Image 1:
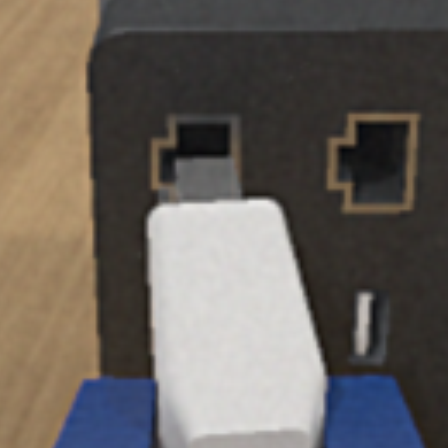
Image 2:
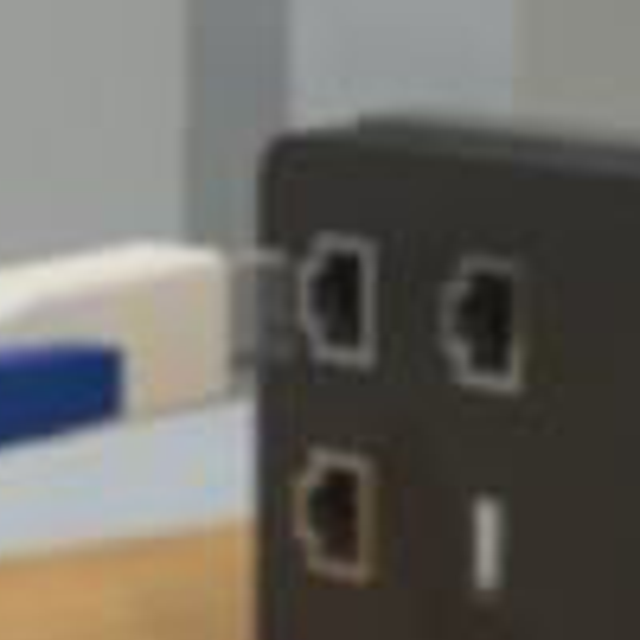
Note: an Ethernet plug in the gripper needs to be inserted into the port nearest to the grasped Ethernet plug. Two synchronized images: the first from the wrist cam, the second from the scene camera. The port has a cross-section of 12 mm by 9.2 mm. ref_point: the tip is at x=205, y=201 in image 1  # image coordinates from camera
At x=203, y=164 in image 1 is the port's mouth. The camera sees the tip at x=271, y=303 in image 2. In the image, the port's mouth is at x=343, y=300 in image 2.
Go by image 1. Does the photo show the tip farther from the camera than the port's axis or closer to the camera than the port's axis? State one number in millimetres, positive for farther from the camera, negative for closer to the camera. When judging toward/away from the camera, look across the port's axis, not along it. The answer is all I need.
-1.0
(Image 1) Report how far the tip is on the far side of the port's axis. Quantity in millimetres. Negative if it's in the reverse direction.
-1.0
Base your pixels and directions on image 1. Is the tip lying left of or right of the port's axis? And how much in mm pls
0.4 mm right
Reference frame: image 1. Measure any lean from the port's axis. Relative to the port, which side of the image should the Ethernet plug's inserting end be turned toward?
Right
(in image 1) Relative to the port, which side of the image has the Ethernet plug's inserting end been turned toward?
Left
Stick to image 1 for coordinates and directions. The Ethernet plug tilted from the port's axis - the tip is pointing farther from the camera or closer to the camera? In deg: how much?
1 degree closer
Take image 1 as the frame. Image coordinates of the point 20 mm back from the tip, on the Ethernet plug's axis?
x=219, y=292
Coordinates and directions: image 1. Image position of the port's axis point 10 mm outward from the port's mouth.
x=201, y=201
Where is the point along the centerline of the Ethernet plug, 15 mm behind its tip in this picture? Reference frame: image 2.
x=182, y=322
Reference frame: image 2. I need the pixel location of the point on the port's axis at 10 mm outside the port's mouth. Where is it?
x=280, y=310
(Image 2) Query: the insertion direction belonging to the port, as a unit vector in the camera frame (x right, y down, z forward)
[0.80, -0.16, 0.58]
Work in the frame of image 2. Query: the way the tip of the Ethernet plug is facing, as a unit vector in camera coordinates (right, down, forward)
[0.74, -0.19, 0.65]
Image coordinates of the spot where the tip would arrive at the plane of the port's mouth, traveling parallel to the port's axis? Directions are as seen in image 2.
x=346, y=292
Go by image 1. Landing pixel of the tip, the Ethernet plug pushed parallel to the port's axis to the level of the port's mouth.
x=207, y=158
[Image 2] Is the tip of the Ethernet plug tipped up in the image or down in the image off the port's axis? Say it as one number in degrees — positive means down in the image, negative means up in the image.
-2
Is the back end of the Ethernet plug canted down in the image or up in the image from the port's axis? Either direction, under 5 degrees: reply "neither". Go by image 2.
neither
